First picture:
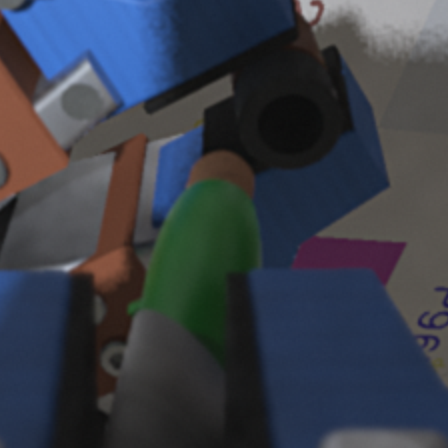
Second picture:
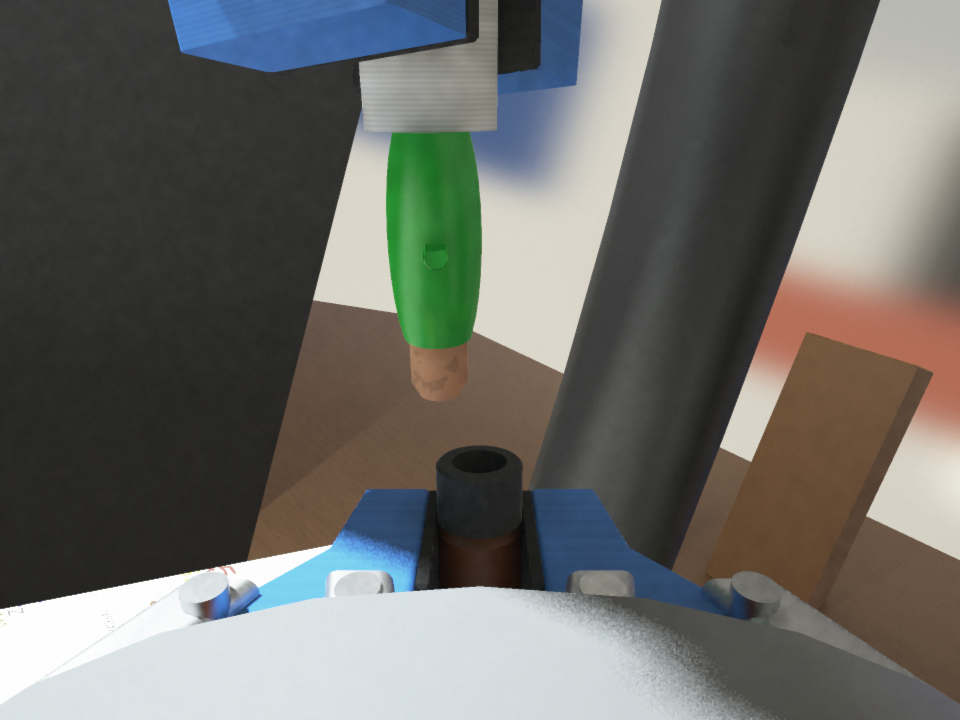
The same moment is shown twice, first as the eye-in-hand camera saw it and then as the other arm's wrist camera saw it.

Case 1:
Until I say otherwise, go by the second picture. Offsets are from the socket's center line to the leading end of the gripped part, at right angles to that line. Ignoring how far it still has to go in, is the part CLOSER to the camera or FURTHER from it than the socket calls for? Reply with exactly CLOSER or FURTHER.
CLOSER
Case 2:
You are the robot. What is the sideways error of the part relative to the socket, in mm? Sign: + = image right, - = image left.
-4.5 mm
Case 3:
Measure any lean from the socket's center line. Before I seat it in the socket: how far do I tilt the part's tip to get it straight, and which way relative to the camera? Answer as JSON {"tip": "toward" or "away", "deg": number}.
{"tip": "toward", "deg": 11}
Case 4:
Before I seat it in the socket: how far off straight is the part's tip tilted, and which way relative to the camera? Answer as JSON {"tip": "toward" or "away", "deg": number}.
{"tip": "away", "deg": 11}
